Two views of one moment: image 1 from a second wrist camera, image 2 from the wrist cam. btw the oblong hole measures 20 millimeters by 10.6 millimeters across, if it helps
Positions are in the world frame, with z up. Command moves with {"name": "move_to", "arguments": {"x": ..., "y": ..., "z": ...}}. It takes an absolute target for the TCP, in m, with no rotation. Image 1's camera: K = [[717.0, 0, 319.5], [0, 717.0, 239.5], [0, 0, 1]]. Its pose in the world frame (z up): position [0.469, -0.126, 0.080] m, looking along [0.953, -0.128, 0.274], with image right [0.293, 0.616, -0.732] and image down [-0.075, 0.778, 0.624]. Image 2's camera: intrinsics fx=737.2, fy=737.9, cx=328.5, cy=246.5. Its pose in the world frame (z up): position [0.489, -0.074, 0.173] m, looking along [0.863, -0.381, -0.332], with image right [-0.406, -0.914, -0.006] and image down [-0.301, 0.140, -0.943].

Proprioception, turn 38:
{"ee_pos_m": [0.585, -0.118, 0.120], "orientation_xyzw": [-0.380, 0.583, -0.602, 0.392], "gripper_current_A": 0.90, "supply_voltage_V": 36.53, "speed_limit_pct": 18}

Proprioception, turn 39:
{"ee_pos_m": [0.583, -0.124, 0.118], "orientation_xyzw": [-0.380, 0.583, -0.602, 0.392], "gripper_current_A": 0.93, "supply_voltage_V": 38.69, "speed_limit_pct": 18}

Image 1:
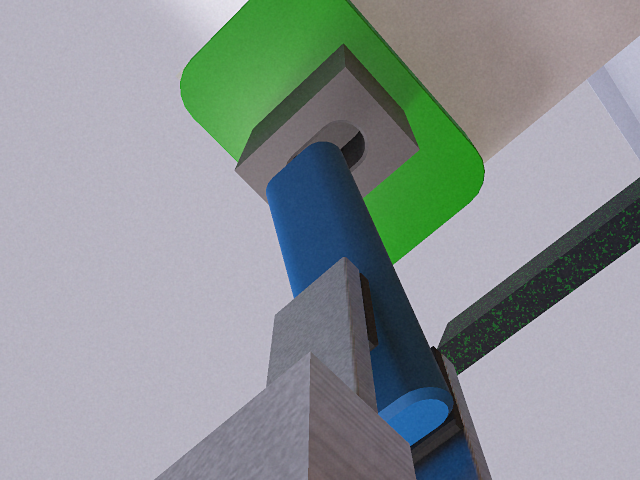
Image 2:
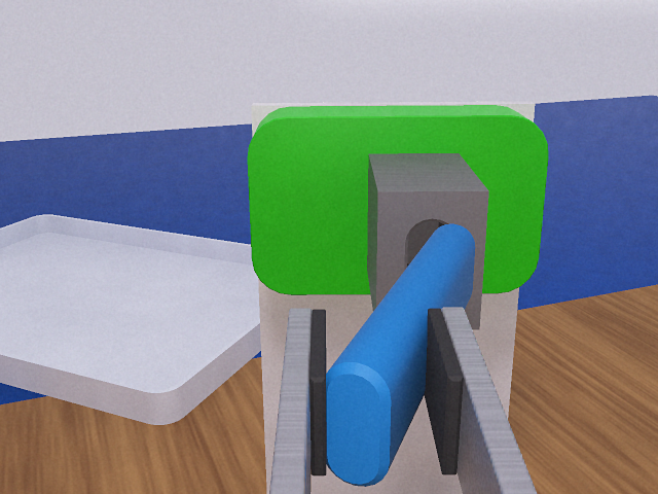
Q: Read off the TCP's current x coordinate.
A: 0.583
